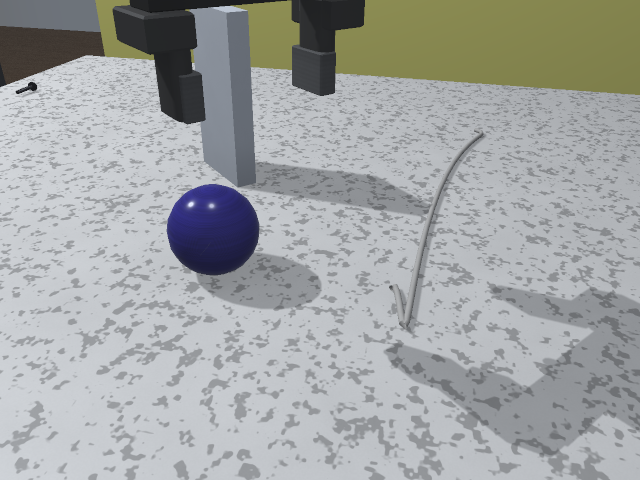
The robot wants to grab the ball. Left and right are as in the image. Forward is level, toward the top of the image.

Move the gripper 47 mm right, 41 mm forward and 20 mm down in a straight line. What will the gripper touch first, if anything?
Nothing
